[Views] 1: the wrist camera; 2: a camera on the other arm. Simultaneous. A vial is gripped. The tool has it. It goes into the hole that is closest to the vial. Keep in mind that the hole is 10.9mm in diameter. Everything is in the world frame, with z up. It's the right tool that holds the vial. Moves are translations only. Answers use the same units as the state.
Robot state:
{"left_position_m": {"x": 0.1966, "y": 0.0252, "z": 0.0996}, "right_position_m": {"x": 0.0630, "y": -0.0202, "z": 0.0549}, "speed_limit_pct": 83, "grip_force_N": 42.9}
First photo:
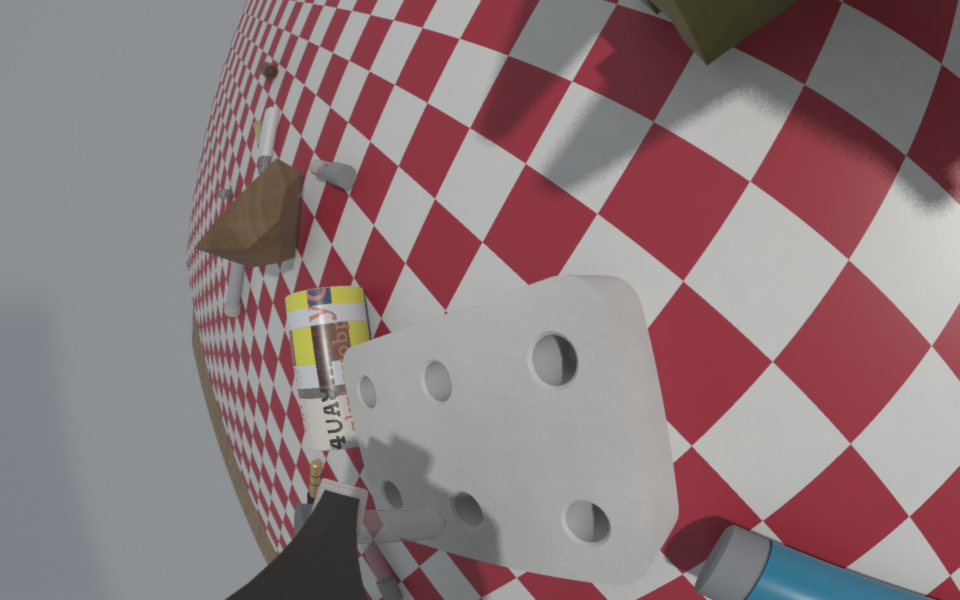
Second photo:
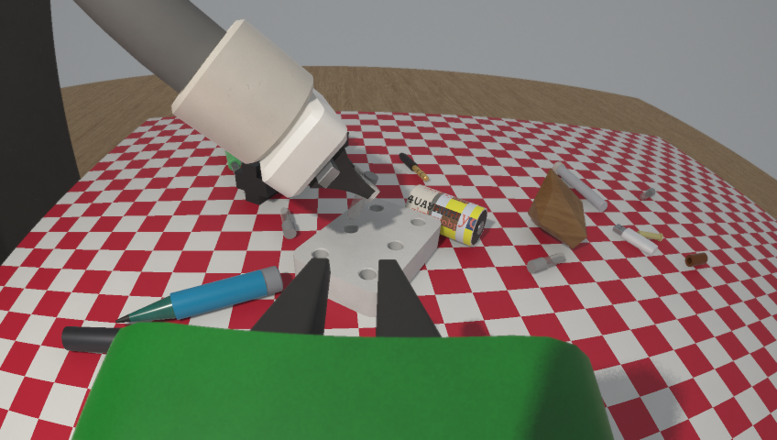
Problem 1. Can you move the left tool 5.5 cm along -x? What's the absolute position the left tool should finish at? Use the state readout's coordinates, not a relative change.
{"x": 0.1416, "y": 0.0252, "z": 0.0996}
